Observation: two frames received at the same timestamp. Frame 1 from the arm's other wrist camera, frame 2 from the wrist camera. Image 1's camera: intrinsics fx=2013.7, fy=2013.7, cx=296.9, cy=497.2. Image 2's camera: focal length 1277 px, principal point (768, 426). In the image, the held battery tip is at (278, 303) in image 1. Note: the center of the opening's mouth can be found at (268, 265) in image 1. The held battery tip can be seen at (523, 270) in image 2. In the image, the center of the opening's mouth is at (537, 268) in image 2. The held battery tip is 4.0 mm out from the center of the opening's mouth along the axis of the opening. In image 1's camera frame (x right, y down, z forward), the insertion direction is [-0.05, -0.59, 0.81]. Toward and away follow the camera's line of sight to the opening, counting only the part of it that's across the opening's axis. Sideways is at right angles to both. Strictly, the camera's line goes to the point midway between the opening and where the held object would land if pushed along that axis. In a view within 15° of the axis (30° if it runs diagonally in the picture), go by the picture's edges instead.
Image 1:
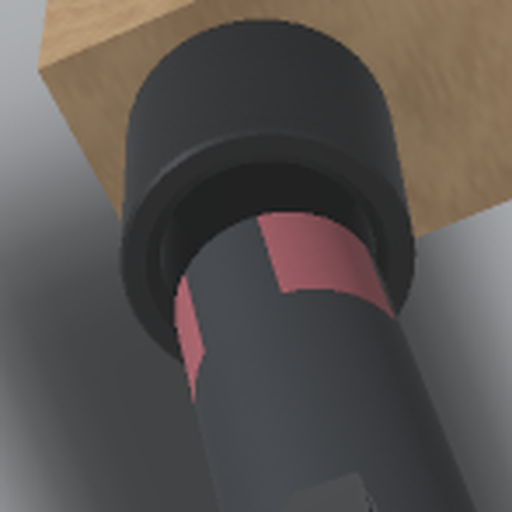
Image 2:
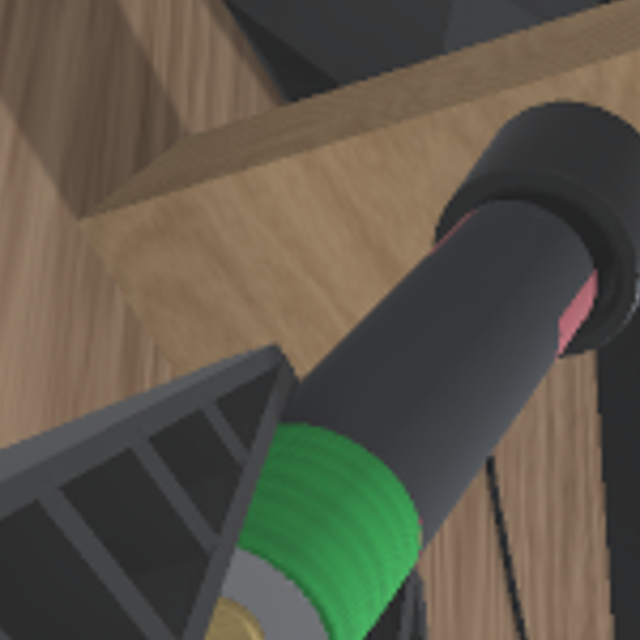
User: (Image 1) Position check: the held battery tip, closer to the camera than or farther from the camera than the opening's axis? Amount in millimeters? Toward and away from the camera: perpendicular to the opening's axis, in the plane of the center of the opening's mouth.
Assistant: Farther, 1.5 mm
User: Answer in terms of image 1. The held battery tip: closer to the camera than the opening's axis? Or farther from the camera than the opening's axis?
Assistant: Farther
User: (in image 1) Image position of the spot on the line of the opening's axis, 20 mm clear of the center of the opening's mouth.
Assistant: (277, 389)
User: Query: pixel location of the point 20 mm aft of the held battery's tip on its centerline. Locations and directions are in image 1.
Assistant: (319, 431)
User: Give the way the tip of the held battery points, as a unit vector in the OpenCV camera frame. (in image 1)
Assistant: [-0.17, -0.59, 0.79]
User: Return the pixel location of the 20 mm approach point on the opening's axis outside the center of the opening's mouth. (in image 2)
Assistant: (496, 348)
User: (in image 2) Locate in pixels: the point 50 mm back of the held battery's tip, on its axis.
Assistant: (321, 512)
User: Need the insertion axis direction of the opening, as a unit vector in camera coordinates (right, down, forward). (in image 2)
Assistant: [0.07, -0.55, 0.83]
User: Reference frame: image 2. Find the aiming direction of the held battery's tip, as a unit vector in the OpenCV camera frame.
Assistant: [0.19, -0.52, 0.83]
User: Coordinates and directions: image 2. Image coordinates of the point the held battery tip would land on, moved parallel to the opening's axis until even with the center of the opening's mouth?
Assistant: (531, 256)
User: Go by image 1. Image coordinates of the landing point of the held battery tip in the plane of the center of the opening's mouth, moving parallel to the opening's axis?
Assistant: (277, 280)
